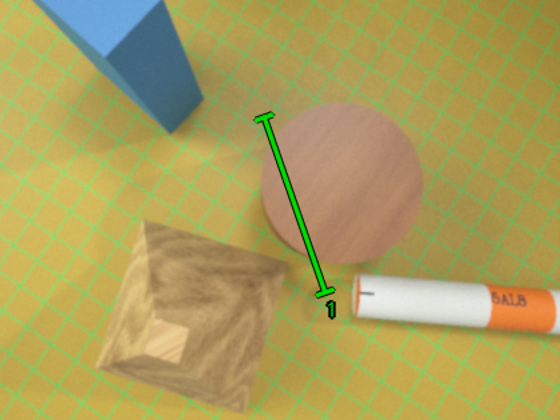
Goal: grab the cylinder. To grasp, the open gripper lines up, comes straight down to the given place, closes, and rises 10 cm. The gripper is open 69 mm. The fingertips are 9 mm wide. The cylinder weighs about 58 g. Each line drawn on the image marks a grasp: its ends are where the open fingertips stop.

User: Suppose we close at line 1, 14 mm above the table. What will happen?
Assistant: It's held firmly, and lifts cleanly.
